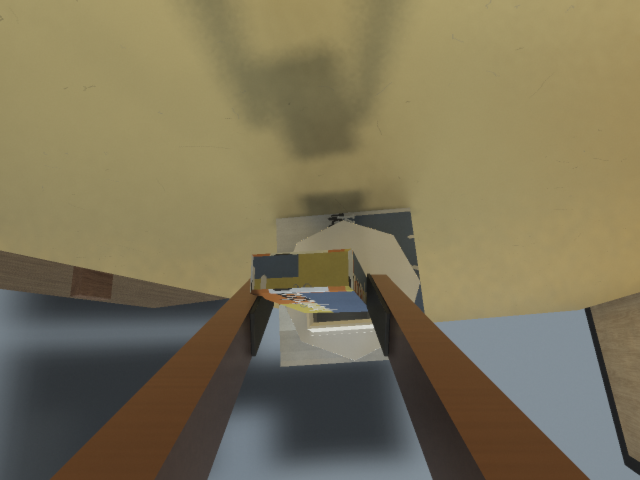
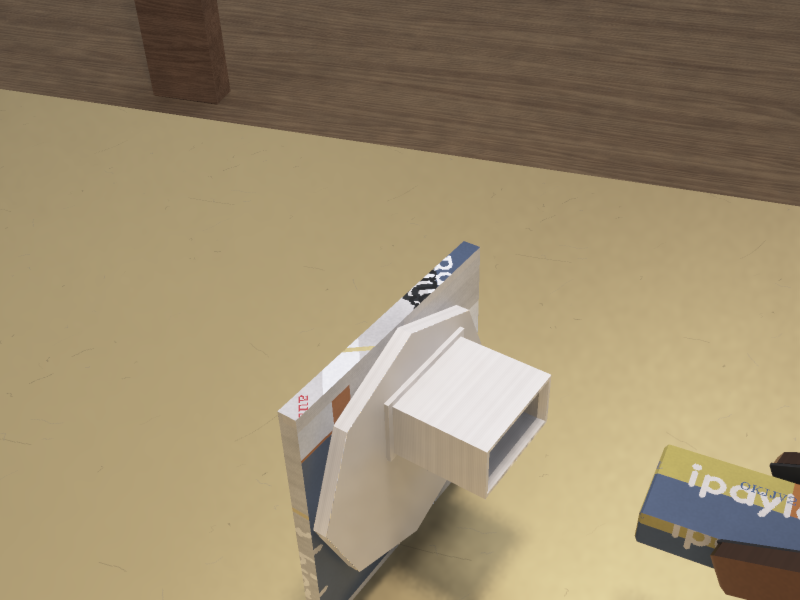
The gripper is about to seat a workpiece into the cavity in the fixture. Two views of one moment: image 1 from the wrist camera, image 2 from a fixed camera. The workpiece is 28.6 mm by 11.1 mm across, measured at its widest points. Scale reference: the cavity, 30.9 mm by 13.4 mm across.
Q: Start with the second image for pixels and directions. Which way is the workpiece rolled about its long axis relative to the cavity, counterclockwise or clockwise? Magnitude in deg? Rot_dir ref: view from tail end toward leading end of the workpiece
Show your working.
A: Across its leading end, its midline runs from [637, 523] to [661, 459]
Matched to the cavity, that would run from [636, 525] to [662, 457]
So it's rolled about 4° clockwise
Answer: 4° clockwise
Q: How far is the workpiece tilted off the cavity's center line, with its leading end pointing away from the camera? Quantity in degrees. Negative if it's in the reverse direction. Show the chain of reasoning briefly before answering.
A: If it were straight, the workpiece would be seen about 80° from end-on
It's seen about 86° from end-on
Its tail end leans 86 - 80 = 6° farther from the camera, so its leading end points closer to the camera
Answer: -6
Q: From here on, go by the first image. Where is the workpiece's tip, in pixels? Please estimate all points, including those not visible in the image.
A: [337, 299]
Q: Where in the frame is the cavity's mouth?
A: [341, 307]
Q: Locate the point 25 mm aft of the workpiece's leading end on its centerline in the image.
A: [326, 290]
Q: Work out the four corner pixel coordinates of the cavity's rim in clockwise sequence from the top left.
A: [311, 297], [368, 293], [371, 318], [313, 322]
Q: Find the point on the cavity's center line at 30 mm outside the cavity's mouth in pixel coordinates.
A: [340, 299]
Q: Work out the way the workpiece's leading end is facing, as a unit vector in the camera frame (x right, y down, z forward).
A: [0.22, 0.25, 0.94]
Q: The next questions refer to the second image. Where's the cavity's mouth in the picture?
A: [518, 435]
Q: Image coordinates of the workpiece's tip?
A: [649, 490]
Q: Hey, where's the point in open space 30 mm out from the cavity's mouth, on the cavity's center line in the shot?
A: [612, 479]
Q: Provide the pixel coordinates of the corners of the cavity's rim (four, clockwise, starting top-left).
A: [545, 389], [542, 420], [491, 484], [492, 453]
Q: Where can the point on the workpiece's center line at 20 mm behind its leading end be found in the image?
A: [723, 514]
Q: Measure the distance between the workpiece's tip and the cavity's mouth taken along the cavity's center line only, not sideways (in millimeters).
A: 40.7
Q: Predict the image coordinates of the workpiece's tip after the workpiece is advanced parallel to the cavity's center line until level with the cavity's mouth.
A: [520, 430]
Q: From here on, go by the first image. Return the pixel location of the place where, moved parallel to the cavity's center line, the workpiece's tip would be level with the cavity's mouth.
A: [339, 310]
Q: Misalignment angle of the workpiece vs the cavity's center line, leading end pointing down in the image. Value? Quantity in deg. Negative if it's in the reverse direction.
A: -1
